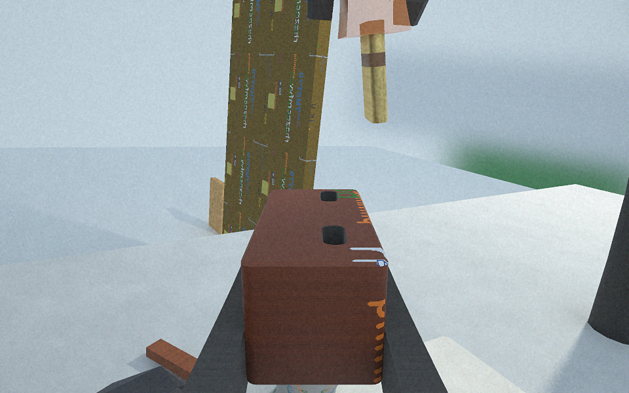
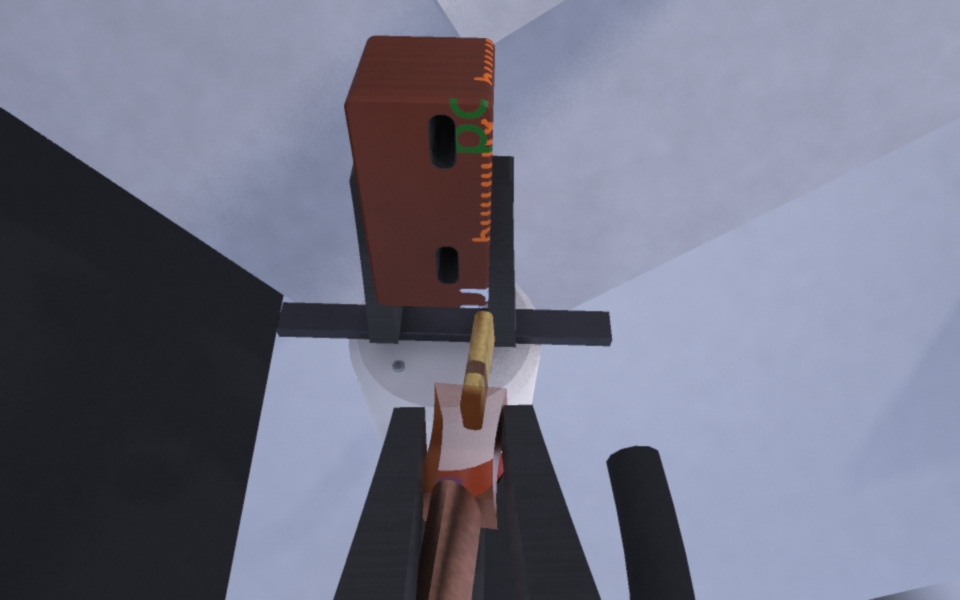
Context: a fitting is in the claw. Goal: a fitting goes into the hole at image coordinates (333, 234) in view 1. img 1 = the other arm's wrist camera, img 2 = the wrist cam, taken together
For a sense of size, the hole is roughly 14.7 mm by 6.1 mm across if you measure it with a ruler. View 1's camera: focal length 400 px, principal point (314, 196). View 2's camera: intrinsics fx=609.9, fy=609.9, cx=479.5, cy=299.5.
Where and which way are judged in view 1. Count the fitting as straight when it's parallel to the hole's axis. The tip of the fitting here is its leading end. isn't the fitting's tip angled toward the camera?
no
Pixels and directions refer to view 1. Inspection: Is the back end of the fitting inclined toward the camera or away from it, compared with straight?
The back end is inclined 6° toward the camera.
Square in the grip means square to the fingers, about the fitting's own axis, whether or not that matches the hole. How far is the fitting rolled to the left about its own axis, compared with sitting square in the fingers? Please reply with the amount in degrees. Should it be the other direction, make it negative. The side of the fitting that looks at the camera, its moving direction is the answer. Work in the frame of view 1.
-4
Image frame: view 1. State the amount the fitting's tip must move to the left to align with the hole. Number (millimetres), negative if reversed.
10
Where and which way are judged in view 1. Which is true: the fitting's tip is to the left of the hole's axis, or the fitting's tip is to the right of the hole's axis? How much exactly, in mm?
10 mm right
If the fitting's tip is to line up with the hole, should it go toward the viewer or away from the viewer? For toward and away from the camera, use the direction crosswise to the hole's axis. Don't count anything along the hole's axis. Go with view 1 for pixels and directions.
Toward
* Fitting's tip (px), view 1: (375, 119)
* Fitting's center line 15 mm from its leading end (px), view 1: (373, 61)
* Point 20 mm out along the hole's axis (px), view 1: (334, 161)
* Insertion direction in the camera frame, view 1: [0.00, 0.97, 0.26]
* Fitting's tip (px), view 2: (485, 326)
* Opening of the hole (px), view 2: (447, 265)
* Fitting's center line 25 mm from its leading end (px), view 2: (471, 418)
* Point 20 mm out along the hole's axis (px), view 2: (442, 317)
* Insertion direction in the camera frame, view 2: [0.03, -0.73, 0.68]
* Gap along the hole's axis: 30 mm
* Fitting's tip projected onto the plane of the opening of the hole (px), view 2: (487, 243)
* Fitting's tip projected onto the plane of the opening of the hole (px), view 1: (371, 223)
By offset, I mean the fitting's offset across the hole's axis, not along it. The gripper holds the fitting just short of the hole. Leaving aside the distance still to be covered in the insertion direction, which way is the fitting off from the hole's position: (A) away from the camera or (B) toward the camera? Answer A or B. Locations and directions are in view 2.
B
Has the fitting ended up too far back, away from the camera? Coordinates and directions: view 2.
No
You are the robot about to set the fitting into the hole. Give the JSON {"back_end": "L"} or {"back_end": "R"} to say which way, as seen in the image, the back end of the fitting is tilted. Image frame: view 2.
{"back_end": "L"}
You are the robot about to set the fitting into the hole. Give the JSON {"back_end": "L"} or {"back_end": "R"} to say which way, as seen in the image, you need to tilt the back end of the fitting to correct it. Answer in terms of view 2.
{"back_end": "R"}
